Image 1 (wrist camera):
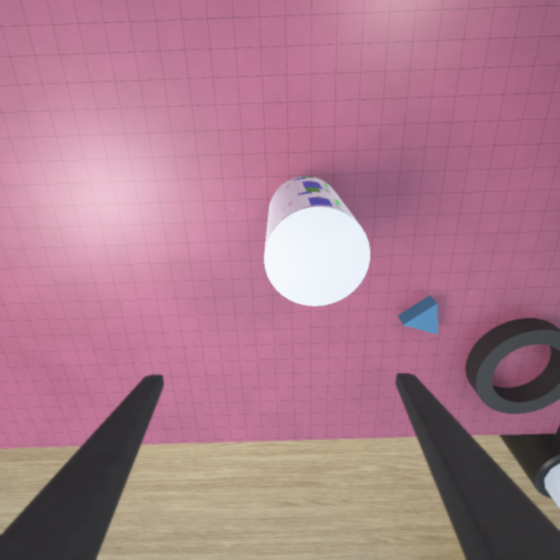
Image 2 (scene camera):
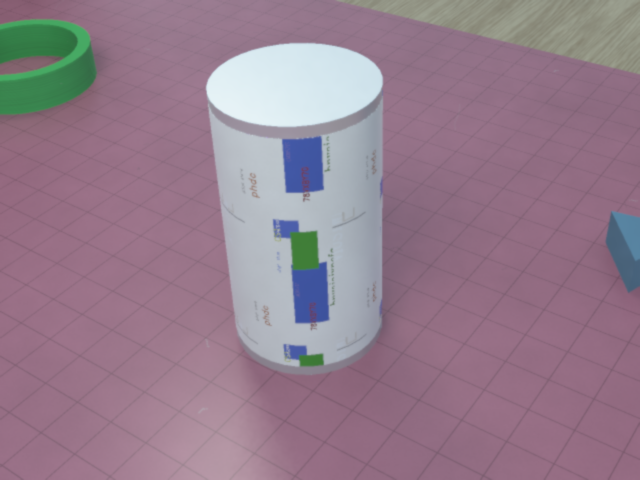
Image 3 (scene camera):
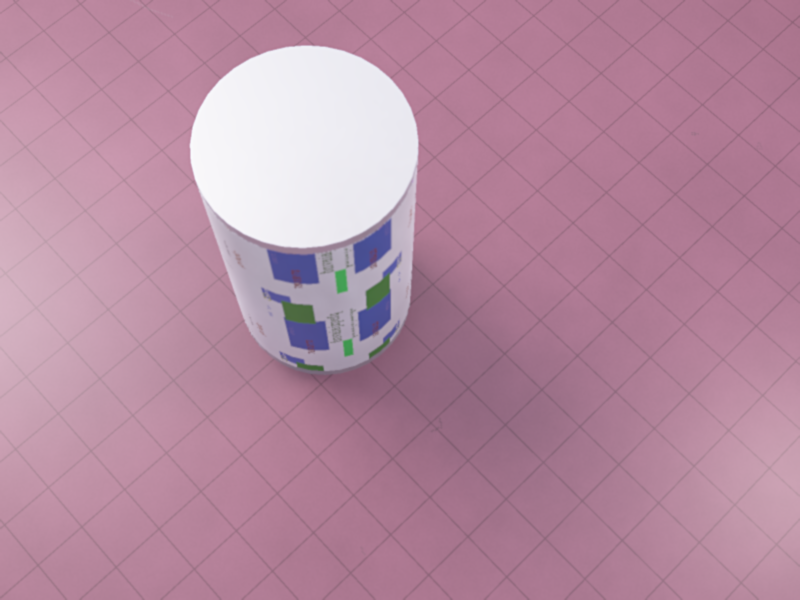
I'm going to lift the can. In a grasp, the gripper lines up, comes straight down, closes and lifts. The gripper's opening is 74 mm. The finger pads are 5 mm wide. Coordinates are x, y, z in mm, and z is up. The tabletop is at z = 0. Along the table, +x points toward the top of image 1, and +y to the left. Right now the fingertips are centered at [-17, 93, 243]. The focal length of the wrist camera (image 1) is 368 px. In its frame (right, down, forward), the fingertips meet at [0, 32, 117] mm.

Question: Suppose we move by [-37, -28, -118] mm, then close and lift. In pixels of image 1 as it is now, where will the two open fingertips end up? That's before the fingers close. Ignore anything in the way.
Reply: [265, 307] and [378, 306]

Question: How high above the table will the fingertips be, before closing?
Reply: 125 mm

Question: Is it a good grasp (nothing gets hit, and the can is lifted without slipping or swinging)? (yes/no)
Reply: no
